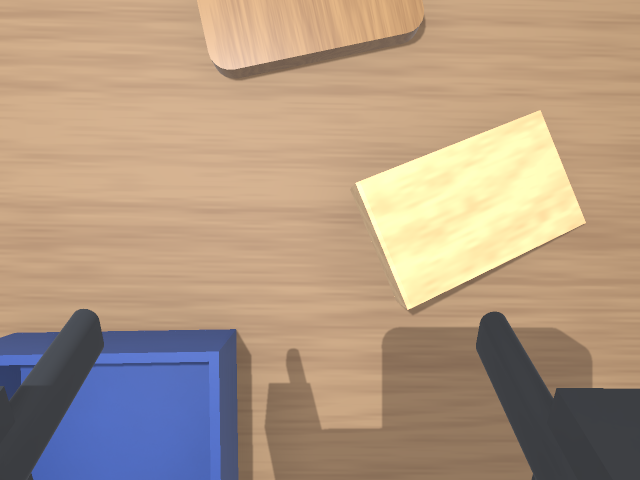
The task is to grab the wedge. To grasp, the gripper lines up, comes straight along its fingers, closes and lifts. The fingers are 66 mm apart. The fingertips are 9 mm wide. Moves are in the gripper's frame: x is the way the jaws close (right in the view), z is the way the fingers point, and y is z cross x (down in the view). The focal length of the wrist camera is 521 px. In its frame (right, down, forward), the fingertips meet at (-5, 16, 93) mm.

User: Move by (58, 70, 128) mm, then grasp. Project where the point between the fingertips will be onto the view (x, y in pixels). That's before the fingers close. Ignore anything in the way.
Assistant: (428, 293)

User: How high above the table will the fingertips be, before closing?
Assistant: 19 mm

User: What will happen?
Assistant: It slips out as the fingers close.
